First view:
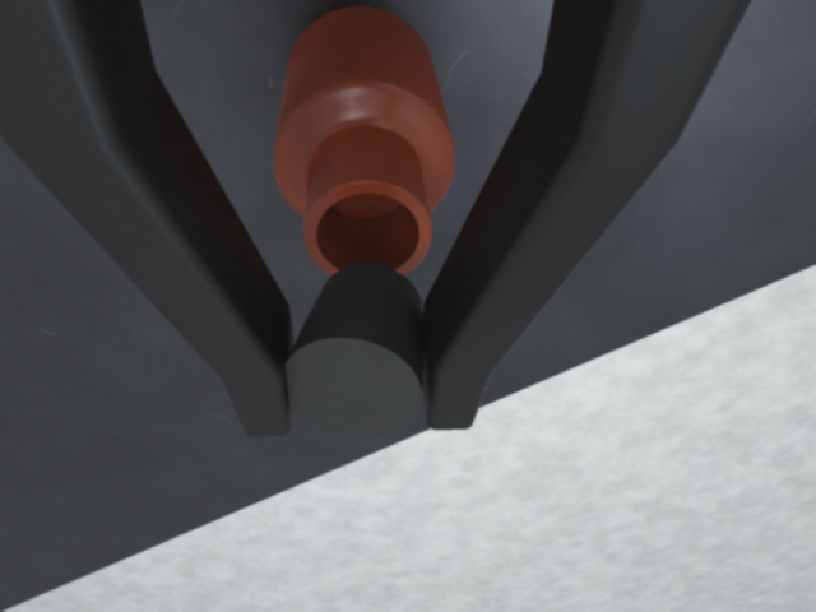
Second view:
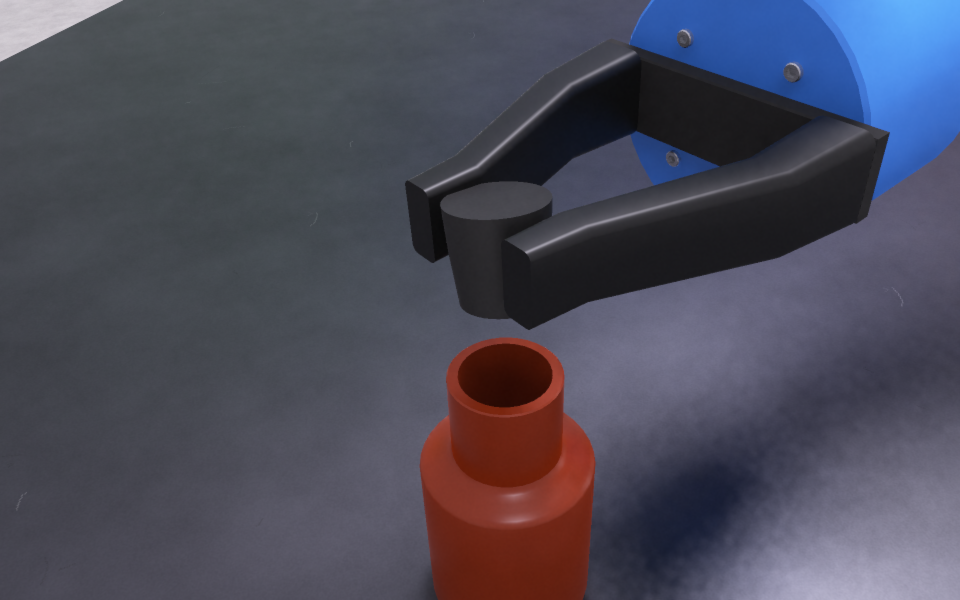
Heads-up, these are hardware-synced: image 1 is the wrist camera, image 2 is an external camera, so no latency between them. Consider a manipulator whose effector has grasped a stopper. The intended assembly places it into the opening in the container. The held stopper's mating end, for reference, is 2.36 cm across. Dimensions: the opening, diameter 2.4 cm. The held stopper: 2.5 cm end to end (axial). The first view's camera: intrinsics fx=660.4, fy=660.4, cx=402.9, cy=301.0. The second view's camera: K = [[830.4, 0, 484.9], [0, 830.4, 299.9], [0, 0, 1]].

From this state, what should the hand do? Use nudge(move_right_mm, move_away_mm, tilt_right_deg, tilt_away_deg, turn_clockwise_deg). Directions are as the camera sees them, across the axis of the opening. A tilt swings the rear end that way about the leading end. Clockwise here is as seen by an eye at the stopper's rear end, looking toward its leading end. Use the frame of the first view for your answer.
nudge(-0.1, 0.2, 10, 5, 0)
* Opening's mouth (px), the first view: (368, 236)
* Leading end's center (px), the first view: (371, 306)
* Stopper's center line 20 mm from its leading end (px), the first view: (355, 373)
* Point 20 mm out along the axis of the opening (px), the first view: (370, 294)
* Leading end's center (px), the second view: (504, 298)
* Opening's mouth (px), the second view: (505, 374)
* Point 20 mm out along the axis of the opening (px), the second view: (503, 311)
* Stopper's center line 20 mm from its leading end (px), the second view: (497, 218)
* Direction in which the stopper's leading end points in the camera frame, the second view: [0.08, 0.89, 0.44]
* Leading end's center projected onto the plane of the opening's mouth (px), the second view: (505, 373)
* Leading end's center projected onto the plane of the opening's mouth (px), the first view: (368, 236)
